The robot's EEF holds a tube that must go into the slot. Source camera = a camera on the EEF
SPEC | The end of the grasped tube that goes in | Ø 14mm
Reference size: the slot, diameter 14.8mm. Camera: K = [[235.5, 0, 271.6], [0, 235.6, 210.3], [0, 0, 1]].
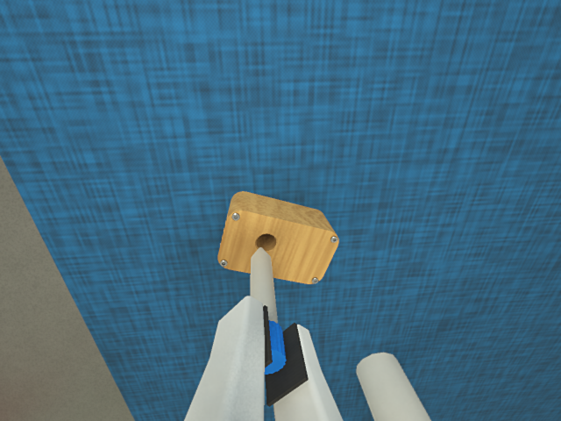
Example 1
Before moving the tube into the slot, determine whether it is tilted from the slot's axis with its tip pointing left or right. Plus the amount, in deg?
0°
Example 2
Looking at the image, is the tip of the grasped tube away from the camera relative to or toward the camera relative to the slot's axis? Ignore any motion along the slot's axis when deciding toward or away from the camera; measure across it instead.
Away
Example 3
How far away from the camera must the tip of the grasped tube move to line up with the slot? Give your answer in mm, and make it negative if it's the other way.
-3.8
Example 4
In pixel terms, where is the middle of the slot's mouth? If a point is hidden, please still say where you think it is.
(266, 243)
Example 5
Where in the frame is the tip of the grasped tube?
(260, 249)
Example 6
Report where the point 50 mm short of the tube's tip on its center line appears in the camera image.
(262, 303)
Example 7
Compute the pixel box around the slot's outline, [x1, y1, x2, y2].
[256, 234, 276, 251]
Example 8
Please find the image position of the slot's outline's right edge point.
(276, 242)
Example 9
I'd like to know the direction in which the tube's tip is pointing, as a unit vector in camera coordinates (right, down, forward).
[-0.07, -0.44, 0.90]
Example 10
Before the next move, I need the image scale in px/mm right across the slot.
1.4
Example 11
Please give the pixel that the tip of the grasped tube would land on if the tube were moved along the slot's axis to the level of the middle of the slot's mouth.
(260, 248)
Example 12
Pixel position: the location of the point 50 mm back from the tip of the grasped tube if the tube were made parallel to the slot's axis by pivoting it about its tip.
(263, 301)
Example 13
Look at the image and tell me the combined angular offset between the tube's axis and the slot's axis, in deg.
1°
